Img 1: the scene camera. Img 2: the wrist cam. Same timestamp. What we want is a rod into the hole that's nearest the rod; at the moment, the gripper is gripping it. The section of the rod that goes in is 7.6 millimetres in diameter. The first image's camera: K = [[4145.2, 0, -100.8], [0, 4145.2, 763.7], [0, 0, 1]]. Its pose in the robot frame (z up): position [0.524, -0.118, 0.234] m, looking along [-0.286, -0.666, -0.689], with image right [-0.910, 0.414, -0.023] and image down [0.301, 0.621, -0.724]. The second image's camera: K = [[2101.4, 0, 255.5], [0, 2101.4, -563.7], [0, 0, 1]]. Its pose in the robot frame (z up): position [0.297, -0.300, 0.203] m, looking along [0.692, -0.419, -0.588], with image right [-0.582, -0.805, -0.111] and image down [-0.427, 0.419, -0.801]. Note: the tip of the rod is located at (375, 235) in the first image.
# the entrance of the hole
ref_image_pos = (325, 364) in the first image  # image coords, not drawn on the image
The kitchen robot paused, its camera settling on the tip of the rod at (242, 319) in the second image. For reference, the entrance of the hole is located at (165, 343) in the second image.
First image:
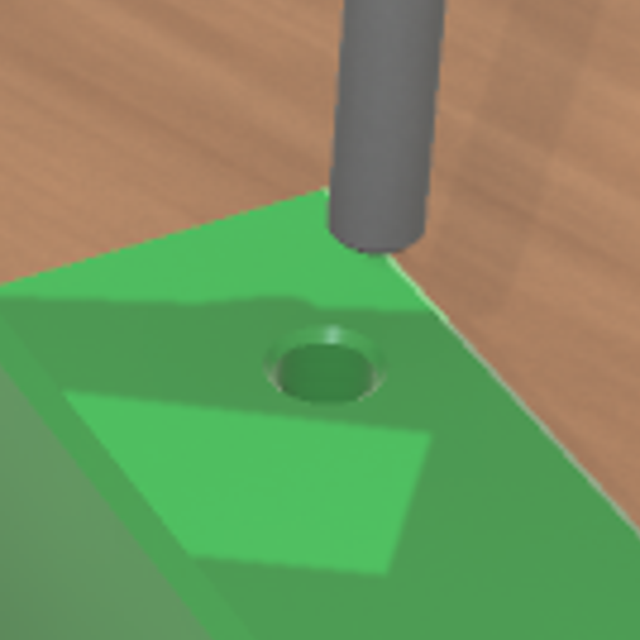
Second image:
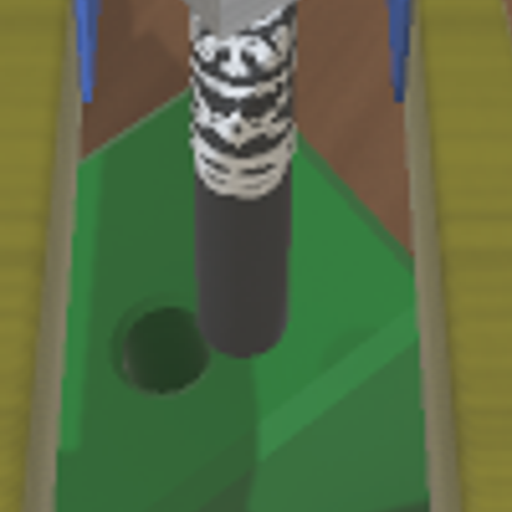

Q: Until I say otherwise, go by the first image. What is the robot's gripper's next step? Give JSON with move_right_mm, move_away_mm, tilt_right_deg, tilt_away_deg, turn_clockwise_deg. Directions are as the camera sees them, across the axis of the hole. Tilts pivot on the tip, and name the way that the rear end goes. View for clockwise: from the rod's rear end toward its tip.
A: {"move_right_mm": -3.2, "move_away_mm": -7.3, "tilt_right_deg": -1, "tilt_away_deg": -7, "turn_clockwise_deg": 0}
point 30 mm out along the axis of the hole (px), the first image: (345, 36)
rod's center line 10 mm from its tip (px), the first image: (384, 120)
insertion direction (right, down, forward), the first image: [0.02, 0.72, 0.69]
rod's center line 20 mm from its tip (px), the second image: (243, 176)
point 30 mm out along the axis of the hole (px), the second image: (112, 132)
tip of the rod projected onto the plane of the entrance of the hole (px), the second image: (252, 366)
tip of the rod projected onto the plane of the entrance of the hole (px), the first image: (370, 309)
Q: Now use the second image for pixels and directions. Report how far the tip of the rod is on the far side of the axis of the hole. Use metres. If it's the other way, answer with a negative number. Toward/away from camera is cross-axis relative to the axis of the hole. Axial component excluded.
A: -0.0042
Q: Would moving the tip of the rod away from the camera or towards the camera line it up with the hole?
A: away
